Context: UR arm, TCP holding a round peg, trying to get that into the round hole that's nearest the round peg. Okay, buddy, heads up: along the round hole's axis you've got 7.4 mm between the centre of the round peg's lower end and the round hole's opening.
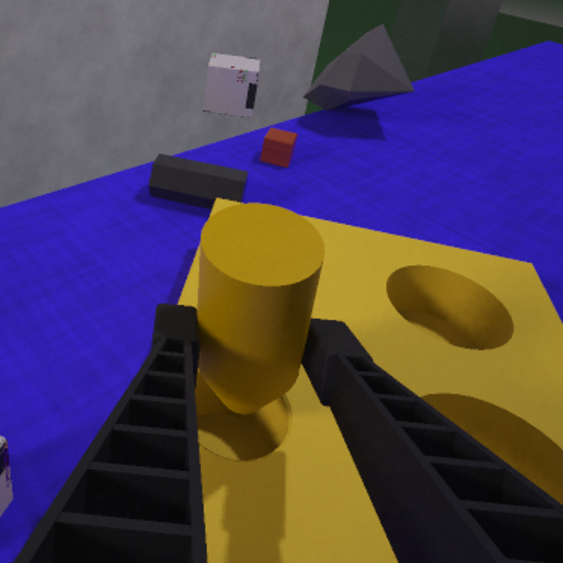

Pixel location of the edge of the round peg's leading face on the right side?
(264, 399)
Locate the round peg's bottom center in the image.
(242, 393)
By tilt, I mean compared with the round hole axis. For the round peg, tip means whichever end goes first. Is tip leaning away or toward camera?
away
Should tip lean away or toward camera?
toward
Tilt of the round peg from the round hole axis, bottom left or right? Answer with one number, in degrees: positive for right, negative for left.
+3
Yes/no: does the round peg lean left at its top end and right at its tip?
yes
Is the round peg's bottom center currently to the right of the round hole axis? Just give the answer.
yes
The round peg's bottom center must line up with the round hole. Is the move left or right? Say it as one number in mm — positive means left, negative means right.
+1.2
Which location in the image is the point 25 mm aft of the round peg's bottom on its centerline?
(249, 333)
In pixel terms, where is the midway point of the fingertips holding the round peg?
(248, 335)
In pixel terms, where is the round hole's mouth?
(234, 406)
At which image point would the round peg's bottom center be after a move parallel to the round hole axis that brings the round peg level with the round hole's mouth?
(238, 410)
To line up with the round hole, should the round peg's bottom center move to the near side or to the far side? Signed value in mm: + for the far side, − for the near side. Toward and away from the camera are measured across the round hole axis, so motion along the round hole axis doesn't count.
+1.2
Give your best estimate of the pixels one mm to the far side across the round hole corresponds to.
3.0
